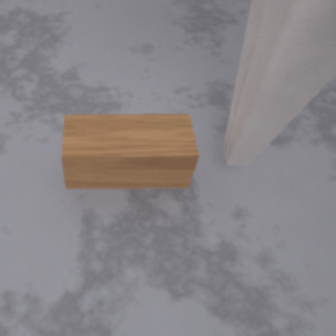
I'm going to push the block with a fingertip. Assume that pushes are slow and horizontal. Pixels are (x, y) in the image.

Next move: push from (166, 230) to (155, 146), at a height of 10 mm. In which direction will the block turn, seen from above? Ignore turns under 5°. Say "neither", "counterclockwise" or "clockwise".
counterclockwise
